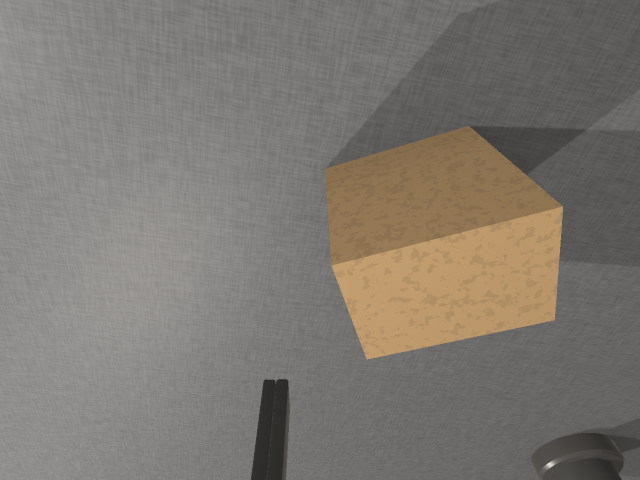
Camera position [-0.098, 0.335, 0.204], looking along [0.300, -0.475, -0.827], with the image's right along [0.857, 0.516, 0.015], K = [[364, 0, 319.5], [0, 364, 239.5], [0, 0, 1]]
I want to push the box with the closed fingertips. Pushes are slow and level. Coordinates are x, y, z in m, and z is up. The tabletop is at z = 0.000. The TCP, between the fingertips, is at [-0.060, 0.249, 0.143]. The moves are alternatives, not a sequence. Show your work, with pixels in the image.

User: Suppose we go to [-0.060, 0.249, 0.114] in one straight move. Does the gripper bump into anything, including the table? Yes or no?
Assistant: Path of the gripper's tip: [277, 392] to [284, 317]
Height above the table: 0.143 m to 0.114 m
Nothing is in the way.
Answer: No

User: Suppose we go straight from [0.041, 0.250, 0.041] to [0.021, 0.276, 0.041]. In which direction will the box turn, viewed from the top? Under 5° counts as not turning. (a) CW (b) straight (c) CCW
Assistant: Center of mass: [422, 232]
Path: [442, 285] to [448, 239]
Looking along the push, its line passes 0.016 m right of the center of mass.
Pushing on the right turns it counterclockwise.
Answer: c
